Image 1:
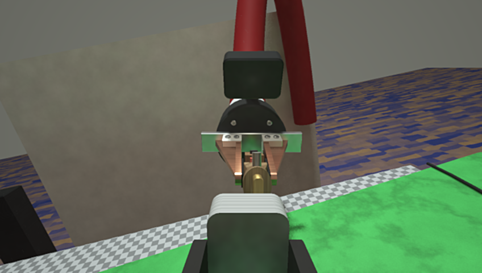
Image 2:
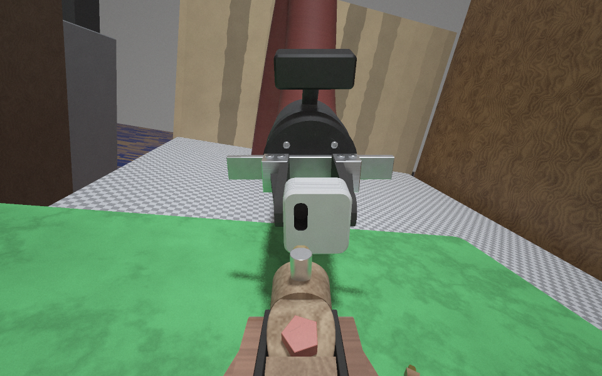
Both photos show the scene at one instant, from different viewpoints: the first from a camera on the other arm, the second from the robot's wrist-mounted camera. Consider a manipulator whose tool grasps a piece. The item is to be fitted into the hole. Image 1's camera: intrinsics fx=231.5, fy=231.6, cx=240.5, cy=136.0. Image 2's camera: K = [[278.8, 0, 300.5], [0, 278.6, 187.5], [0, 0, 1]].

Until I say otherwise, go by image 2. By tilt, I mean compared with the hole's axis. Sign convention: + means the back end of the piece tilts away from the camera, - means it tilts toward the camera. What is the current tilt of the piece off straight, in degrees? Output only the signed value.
+11.0
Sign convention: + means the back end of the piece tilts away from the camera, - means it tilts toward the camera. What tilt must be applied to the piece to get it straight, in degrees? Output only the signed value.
-11.0
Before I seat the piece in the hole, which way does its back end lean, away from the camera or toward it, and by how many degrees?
Away from the camera, by 11.0 degrees.
